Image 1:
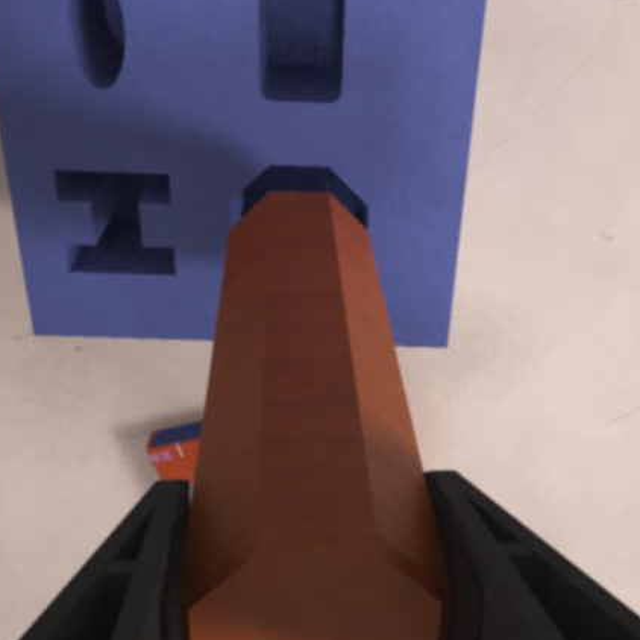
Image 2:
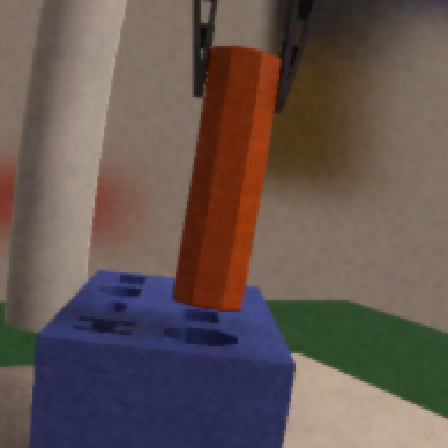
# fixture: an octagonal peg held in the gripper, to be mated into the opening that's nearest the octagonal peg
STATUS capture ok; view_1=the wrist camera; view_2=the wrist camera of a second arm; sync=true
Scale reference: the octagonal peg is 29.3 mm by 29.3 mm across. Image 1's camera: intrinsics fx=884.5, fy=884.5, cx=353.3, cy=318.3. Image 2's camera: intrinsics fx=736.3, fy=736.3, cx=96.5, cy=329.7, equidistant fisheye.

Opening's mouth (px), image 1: (298, 230)
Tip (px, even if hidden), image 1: (298, 254)
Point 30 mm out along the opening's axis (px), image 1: (292, 294)
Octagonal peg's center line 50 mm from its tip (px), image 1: (303, 373)
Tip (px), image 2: (205, 304)
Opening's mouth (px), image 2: (200, 336)
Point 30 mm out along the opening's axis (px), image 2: (208, 266)
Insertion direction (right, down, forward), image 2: [-0.08, 0.97, 0.23]
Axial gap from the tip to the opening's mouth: 13.6 mm
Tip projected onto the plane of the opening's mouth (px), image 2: (202, 336)
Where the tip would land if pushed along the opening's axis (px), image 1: (301, 227)
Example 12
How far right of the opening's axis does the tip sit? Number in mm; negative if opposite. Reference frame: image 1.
0.5
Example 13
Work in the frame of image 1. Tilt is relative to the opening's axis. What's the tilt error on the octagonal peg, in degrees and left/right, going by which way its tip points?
3° left
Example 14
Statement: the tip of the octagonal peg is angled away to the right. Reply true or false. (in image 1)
false
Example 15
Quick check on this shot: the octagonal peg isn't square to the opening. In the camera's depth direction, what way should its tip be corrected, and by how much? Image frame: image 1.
Toward the camera, 3°
